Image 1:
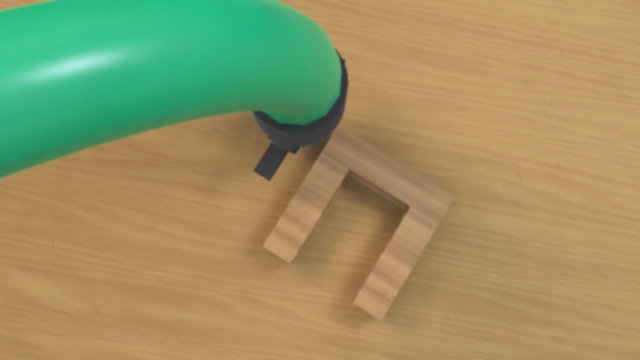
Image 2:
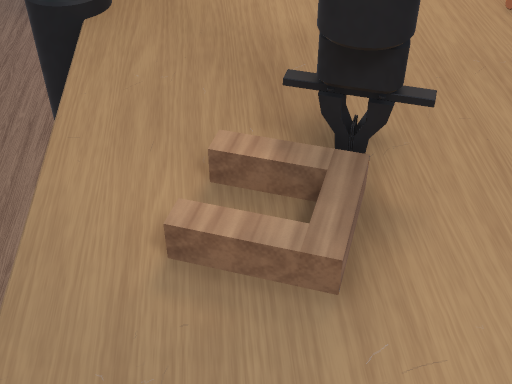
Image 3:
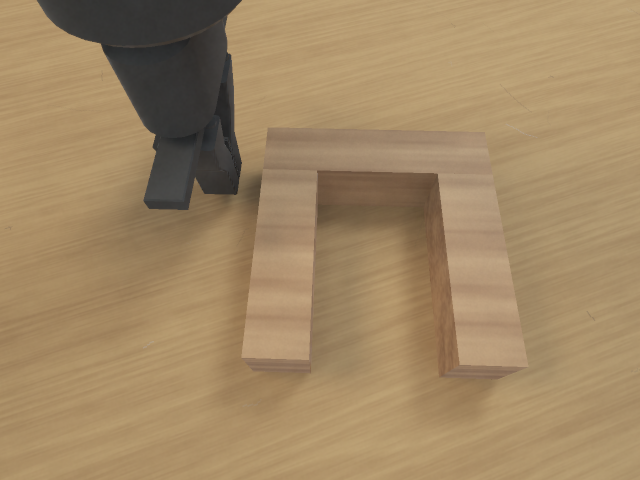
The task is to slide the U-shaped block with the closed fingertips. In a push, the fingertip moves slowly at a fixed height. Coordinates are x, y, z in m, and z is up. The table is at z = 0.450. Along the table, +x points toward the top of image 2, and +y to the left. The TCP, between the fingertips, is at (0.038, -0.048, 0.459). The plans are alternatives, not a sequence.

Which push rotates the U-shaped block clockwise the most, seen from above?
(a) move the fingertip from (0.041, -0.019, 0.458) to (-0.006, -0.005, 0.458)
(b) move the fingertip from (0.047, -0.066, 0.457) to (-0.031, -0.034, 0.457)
(b)

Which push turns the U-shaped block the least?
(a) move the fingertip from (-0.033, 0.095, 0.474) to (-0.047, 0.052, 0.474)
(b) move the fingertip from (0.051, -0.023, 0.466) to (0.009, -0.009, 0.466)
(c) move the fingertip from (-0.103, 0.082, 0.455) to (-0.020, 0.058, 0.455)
(b)

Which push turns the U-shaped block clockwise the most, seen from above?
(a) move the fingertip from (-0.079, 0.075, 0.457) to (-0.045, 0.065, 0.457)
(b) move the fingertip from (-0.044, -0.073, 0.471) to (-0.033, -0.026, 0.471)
(a)
